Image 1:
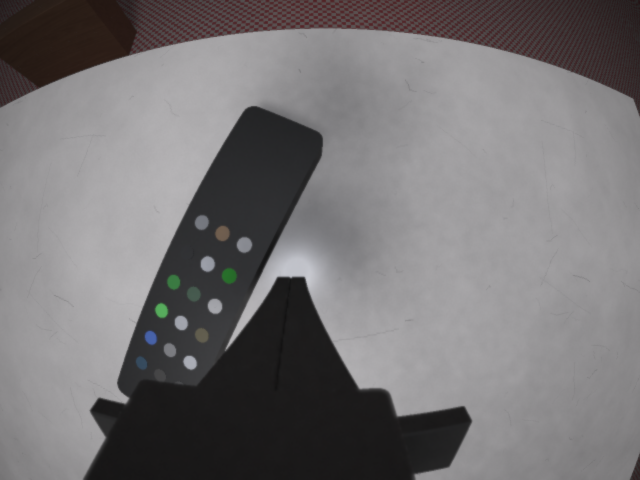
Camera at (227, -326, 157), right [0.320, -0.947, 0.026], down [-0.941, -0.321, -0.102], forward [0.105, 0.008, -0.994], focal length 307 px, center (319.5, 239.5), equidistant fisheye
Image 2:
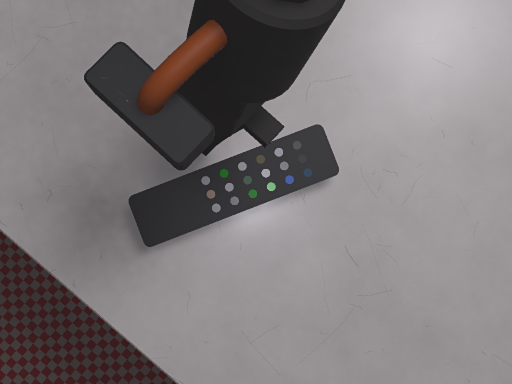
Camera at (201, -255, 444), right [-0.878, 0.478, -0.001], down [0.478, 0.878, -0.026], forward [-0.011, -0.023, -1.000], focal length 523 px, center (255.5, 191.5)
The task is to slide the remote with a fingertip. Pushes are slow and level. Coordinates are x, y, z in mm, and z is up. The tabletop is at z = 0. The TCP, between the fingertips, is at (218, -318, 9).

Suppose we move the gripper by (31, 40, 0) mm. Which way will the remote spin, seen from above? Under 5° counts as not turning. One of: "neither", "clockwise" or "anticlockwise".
anticlockwise

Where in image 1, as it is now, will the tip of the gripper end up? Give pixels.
(236, 197)

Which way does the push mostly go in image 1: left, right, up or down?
up
